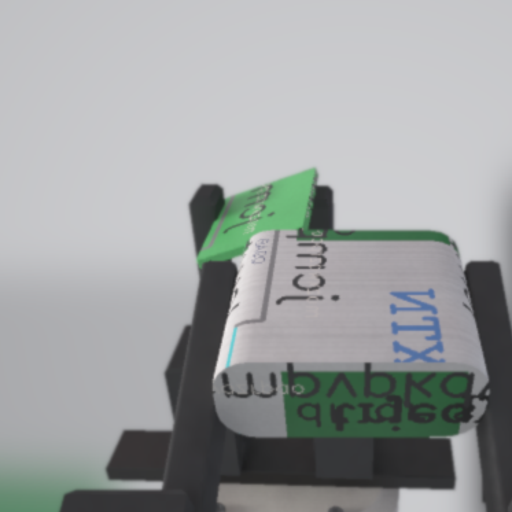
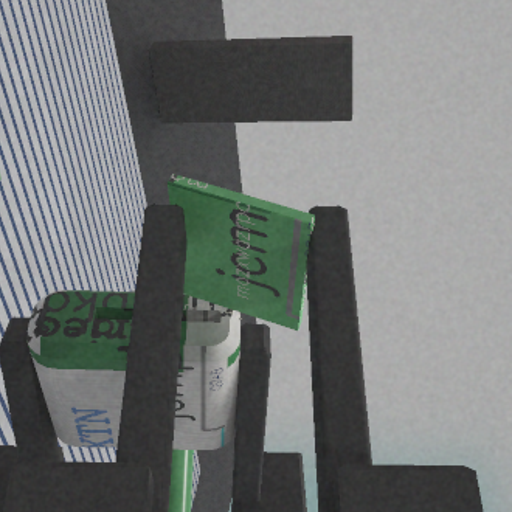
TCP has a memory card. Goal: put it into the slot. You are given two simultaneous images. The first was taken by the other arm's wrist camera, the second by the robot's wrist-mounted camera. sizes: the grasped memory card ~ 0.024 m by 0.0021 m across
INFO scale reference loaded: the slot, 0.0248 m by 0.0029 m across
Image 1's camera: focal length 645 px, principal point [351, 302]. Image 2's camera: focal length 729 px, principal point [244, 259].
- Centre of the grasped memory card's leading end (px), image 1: [250, 248]
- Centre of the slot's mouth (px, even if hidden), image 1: [328, 255]
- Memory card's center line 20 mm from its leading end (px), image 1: [264, 206]
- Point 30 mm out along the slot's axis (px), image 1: [332, 182]
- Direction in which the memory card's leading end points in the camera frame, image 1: [-0.04, 0.55, -0.84]
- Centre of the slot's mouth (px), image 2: [157, 314]
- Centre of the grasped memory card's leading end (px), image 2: [240, 307]
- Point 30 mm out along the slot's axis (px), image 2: [149, 204]
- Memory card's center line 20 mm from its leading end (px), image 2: [240, 244]
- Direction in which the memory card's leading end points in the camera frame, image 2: [0.00, 0.59, 0.81]
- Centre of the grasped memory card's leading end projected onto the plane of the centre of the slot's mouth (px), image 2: [239, 321]
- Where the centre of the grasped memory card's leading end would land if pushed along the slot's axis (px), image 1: [247, 260]

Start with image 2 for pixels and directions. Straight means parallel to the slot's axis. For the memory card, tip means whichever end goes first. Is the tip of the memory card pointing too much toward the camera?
No

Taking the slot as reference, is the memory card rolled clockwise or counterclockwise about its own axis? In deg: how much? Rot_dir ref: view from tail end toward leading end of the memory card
20° clockwise

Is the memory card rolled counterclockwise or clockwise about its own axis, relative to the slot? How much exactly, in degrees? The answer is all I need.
20° clockwise

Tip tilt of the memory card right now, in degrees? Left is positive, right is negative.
-2°

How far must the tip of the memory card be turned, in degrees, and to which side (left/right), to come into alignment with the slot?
2 degrees, left

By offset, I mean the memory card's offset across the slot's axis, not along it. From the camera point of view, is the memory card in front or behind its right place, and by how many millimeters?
In front, 2 mm

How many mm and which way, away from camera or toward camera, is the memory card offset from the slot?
2 mm toward the camera.

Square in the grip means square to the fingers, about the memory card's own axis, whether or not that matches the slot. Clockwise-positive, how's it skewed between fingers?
+20°
